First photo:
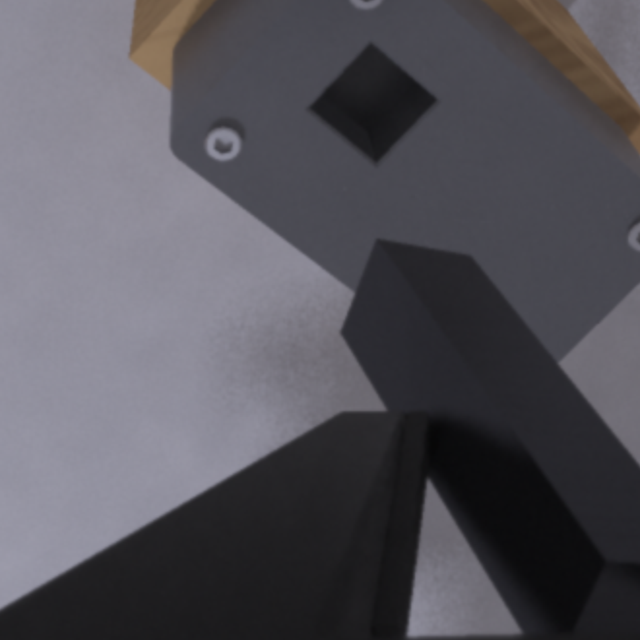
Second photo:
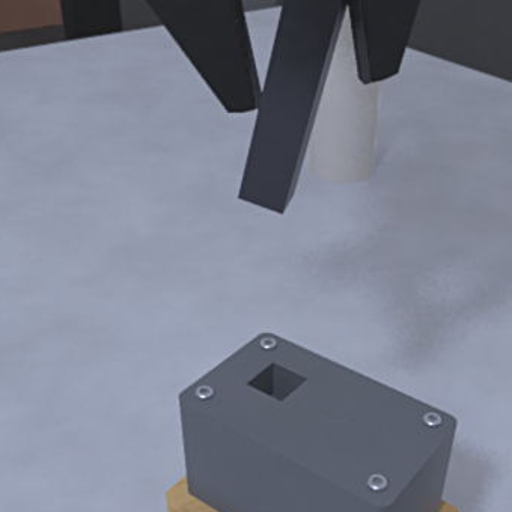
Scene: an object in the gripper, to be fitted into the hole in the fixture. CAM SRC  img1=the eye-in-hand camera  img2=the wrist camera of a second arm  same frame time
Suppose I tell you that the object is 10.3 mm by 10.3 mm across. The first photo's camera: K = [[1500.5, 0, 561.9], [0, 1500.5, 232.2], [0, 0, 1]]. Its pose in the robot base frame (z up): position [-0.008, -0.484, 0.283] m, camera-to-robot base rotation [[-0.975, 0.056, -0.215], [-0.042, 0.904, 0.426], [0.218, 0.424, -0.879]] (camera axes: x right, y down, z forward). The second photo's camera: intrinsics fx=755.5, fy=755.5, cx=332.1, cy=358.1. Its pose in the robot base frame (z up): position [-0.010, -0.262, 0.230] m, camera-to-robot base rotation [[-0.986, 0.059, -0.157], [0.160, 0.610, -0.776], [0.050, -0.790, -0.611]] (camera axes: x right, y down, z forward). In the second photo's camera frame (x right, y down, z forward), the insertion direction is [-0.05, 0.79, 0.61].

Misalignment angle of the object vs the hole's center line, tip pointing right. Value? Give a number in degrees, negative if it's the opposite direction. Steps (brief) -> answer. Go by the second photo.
Tip at (266, 196)
30 mm back along its center line: (300, 64)
If it were straight, that would be at (265, 56)
The difference has a component of 34.6 px right
At about 5.07 px/mm, that's 34.6 / 5.07 = 6.8 mm
Its rear end leans asin(6.8 / 30) = 13° that way, so its tip points left
So: -13
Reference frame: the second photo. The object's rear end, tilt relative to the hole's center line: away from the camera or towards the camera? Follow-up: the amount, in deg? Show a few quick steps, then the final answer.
If it were straight, the object would be seen about 64° from end-on
It's seen about 62° from end-on
Its rear end leans 64 - 62 = 2° towards the camera, so its tip points away from the camera
So: Towards, 2°
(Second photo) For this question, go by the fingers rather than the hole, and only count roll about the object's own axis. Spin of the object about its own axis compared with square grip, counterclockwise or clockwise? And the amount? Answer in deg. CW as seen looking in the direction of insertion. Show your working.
Across its tip, its midline runs from (244, 188) to (288, 204)
Square in the fingers, that would run from (243, 193) to (288, 199)
So it's rolled about 25° clockwise
So: Clockwise, 25°
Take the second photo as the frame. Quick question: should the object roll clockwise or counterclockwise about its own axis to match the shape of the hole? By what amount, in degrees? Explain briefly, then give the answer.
Across its tip, its midline runs from (244, 188) to (288, 204)
Matched to the hole, that would run from (248, 185) to (284, 207)
So it's rolled about 23° counterclockwise
So: Clockwise, 23°
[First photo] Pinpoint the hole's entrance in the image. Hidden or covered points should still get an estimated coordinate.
(374, 104)
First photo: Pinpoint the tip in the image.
(405, 293)
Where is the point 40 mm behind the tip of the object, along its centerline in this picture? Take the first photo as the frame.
(588, 553)
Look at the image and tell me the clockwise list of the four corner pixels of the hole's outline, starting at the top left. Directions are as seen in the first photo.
(371, 43), (438, 100), (376, 164), (309, 109)
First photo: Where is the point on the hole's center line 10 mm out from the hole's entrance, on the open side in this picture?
(383, 133)
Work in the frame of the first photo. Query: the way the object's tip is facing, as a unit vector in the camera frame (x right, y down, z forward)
[-0.43, -0.46, 0.78]
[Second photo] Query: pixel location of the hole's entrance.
(277, 380)
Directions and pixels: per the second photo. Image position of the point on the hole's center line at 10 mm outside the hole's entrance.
(277, 350)
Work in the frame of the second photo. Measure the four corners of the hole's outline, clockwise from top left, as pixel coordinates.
(245, 382), (273, 361), (307, 377), (281, 400)
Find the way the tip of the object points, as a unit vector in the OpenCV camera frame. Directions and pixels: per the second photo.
[-0.28, 0.74, 0.61]
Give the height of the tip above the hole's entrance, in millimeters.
52.6 mm
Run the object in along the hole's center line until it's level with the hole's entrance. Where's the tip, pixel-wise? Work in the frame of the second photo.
(267, 380)
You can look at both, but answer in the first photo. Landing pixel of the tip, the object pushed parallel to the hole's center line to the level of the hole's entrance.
(353, 103)
